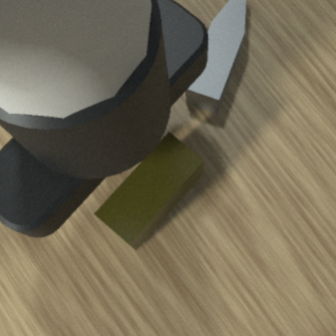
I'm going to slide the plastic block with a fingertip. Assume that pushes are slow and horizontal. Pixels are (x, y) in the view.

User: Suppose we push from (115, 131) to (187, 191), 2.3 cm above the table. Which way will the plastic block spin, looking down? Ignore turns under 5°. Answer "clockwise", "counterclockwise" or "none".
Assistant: clockwise
